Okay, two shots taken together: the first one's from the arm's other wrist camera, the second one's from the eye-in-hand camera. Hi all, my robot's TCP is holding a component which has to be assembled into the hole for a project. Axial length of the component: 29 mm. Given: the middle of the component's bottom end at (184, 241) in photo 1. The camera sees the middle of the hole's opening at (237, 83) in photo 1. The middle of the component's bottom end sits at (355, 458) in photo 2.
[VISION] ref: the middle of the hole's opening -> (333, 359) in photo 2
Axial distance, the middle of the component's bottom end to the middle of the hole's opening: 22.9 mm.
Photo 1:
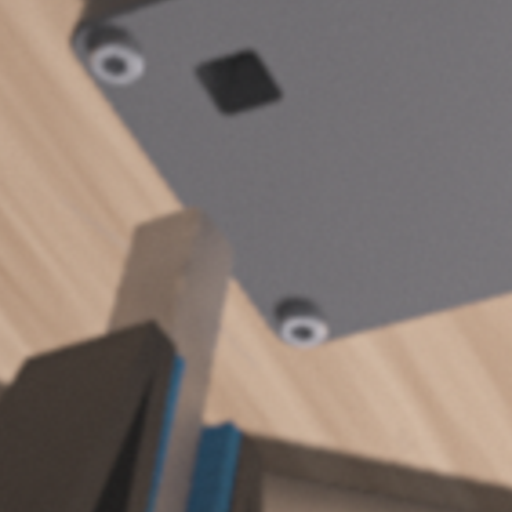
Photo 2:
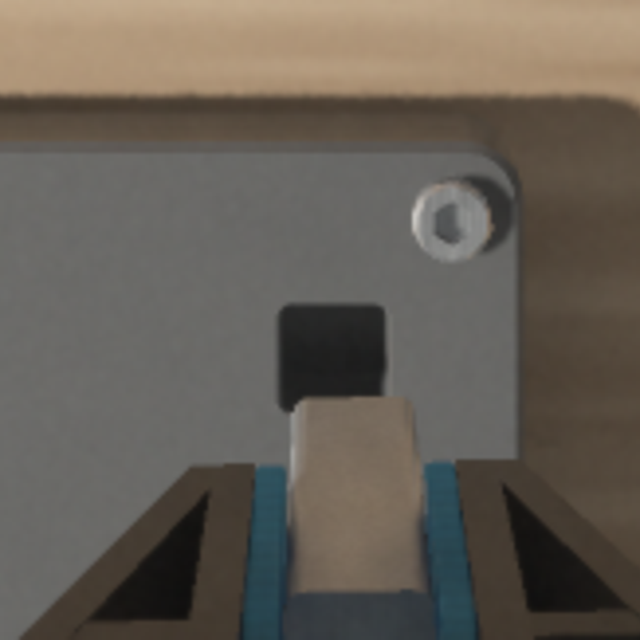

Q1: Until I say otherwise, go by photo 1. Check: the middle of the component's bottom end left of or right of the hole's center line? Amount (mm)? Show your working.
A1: Tip at (184, 241), hole at (237, 83)
Gap along the axis ≈ 22.9 mm
Pushed straight in, it lands at (223, 77)
Its miss has a component of 15.3 px left
Scale that way ≈ 8.81 px/mm
Offset = 15.3 / 8.81 = 1.7 mm
Final answer: Left, 1.7 mm
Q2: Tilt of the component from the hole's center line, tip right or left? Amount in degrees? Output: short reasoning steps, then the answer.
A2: Tip at (184, 241)
10 mm back along its center line: (164, 329)
If it were straight, that would be at (164, 329)
The difference has a component of 0.0 px right
At about 10.88 px/mm, that's 0.0 / 10.88 = 0.0 mm
Its back end leans asin(0.0 / 10) = 0° that way
Final answer: 0 degrees
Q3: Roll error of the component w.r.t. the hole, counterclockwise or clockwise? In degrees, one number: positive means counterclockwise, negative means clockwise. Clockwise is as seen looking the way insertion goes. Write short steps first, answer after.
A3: Across its tip, its midline runs from (150, 252) to (219, 230)
Matched to the hole, that would run from (149, 251) to (220, 231)
So it's rolled about 1° counterclockwise
Final answer: 1
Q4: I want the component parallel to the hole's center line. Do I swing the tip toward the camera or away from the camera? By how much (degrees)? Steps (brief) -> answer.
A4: Tip at (184, 241)
10 mm back along its center line: (164, 329)
If it were straight, that would be at (164, 329)
The difference has a component of 0.0 px away from the camera
At about 7.2 px/mm, that's 0.0 / 7.2 = 0.0 mm
Its back end leans asin(0.0 / 10) = 0° that way
Final answer: 0 degrees
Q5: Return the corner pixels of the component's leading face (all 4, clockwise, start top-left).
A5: (129, 225), (199, 203), (239, 256), (170, 277)
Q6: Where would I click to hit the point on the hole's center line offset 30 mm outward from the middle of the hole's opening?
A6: (187, 309)
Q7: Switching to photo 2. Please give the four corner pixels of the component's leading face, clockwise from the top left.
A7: (292, 398), (414, 396), (417, 518), (295, 521)
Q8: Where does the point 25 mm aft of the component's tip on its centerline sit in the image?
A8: (359, 631)
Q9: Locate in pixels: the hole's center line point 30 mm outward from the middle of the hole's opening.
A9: (333, 520)
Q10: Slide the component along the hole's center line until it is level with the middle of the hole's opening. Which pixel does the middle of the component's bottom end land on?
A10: (352, 344)
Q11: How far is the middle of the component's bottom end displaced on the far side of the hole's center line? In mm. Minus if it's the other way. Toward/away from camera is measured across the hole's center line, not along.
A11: -1.1
